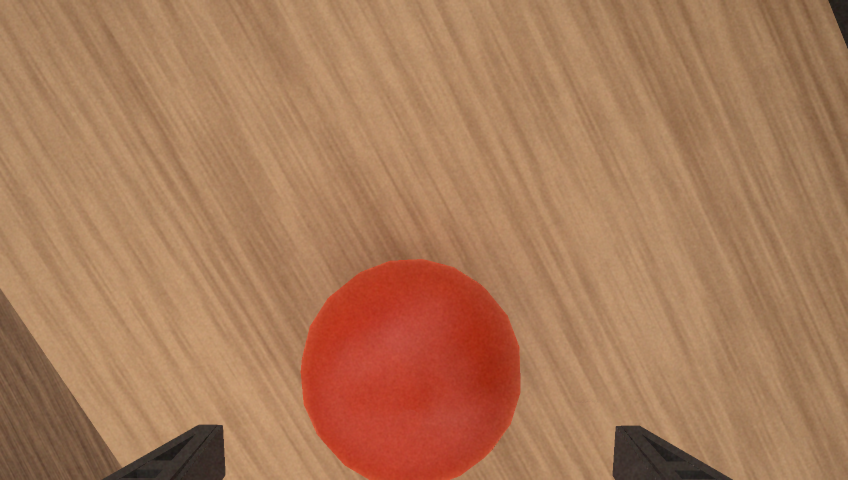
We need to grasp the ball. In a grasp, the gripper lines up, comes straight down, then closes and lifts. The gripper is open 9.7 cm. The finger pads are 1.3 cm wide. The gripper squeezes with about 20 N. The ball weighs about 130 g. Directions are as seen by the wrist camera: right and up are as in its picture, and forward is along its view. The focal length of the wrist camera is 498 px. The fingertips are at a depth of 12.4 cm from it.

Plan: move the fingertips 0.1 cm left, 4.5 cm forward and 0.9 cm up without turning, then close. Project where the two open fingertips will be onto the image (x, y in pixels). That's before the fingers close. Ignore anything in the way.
(275, 367) and (560, 368)

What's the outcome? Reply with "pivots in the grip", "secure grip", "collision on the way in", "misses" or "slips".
secure grip

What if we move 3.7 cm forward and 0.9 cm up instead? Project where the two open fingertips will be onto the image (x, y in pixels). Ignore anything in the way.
(270, 372) and (569, 373)
